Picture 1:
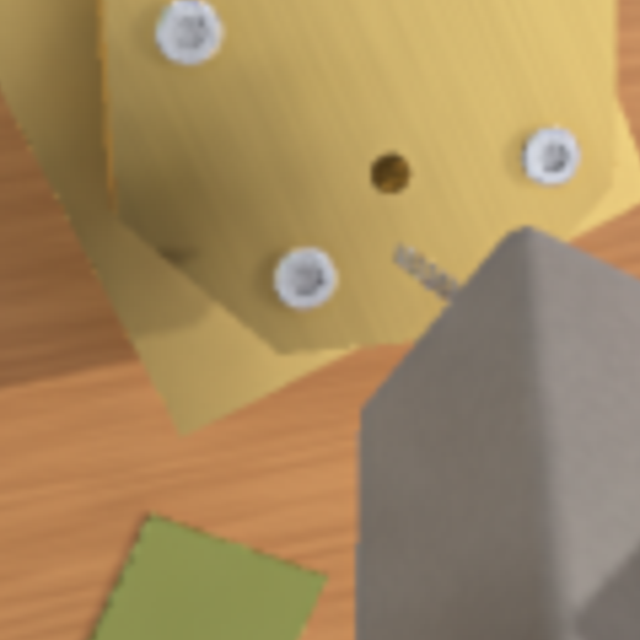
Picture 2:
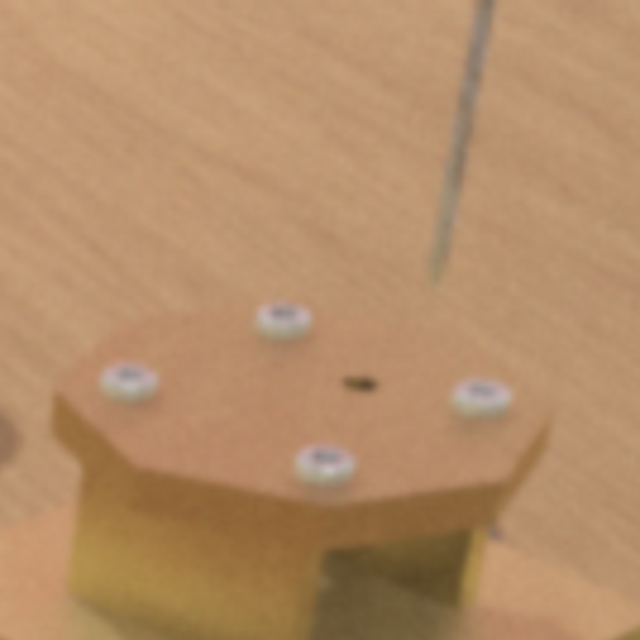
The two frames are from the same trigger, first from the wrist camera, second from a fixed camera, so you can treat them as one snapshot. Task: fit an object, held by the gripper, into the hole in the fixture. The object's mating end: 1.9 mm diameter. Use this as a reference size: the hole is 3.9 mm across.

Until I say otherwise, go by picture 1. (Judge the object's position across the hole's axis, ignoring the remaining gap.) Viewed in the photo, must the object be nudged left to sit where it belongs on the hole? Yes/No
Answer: No
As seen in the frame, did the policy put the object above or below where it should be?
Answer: Below
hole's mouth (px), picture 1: (390, 174)
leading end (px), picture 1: (393, 248)
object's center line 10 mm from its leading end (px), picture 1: (425, 271)
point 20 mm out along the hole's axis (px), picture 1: (453, 211)
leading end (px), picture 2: (432, 289)
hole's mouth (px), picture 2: (360, 383)
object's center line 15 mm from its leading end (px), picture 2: (458, 152)
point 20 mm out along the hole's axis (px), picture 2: (392, 205)
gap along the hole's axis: 11.3 mm
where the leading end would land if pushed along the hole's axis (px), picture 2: (413, 389)
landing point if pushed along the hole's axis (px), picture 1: (361, 224)
